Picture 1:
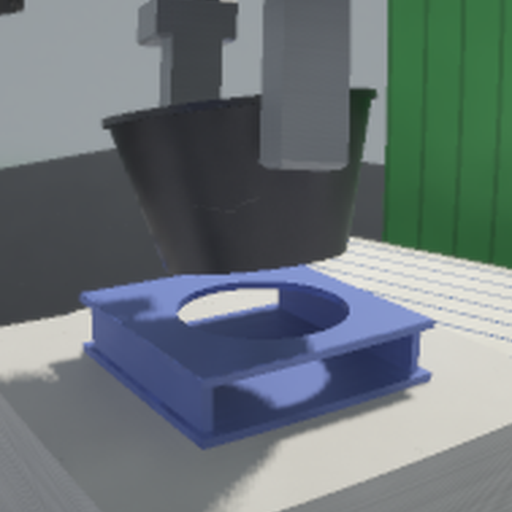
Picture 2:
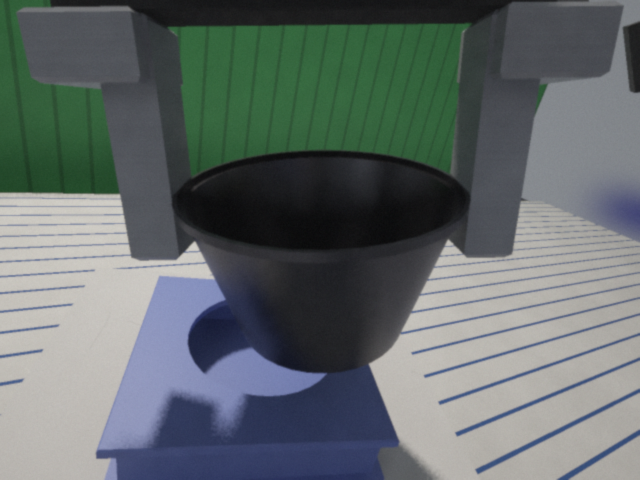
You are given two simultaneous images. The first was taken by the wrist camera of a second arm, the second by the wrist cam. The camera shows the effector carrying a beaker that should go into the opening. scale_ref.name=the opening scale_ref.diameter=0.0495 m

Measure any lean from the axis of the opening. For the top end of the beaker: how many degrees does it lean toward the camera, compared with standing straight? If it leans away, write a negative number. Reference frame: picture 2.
+3°
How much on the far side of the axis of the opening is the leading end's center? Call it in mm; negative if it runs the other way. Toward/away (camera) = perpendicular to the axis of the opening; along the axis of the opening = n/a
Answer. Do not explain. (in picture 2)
-7.9
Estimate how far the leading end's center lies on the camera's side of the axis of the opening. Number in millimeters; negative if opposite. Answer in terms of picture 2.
7.9
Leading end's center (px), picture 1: [256, 260]
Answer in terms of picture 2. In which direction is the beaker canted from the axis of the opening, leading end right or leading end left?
Right
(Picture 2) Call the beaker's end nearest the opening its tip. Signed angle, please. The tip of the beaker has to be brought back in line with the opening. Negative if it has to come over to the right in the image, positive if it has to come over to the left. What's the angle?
11°
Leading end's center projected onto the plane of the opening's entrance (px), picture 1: [255, 330]
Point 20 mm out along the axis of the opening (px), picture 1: [263, 240]
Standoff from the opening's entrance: 19.6 mm
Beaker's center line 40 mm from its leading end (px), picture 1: [239, 107]
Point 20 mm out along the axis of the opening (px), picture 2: [272, 287]
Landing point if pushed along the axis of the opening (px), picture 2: [310, 362]
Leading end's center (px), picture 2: [321, 313]
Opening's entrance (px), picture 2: [264, 337]
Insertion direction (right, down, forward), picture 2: [-0.19, 0.89, 0.42]
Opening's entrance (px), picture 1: [263, 307]
